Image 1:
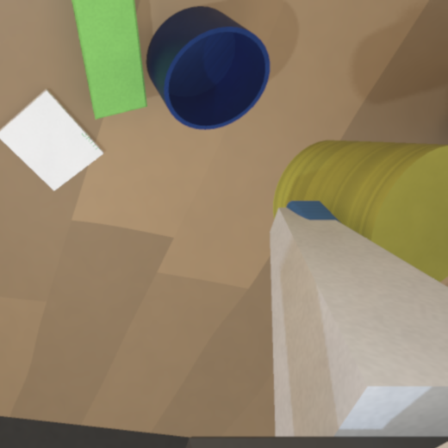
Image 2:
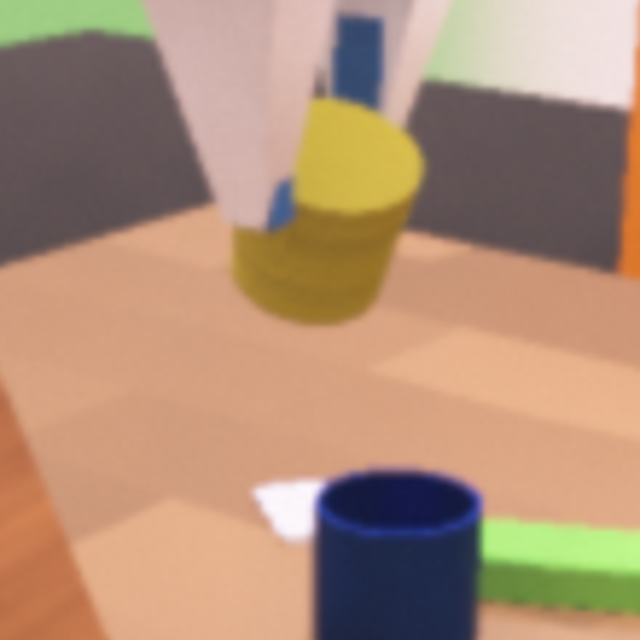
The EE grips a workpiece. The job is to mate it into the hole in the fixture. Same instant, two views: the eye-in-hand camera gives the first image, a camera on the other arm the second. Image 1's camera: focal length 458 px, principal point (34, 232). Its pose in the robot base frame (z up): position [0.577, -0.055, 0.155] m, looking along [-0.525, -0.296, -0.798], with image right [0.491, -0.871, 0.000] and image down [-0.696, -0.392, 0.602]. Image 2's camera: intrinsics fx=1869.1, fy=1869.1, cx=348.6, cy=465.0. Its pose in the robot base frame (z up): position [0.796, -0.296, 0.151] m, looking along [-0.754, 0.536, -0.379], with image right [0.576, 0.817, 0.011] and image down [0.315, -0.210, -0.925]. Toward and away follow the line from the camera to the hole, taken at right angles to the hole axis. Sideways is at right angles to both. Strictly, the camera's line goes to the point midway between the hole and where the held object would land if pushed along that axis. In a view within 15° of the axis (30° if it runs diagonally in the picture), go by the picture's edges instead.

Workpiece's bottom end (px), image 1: (317, 194)
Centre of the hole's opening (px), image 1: (216, 81)
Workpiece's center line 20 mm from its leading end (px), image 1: (409, 217)
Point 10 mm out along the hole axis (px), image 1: (228, 94)
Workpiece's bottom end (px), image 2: (306, 274)
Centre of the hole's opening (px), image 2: (398, 500)
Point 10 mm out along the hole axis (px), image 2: (399, 445)
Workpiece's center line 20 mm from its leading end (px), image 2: (327, 173)
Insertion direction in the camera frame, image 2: [-0.01, 0.93, 0.38]
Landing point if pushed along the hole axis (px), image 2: (305, 514)
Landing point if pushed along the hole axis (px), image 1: (248, 119)
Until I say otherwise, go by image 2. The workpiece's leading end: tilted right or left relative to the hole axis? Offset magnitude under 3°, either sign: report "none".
Left
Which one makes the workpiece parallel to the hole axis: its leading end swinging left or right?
Right
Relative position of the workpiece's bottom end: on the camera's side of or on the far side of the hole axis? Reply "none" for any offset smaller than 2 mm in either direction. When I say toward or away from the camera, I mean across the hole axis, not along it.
Camera's side
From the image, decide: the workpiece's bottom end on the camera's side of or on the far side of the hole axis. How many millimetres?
Camera's side, 6.4 mm
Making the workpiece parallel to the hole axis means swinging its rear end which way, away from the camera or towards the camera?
Away
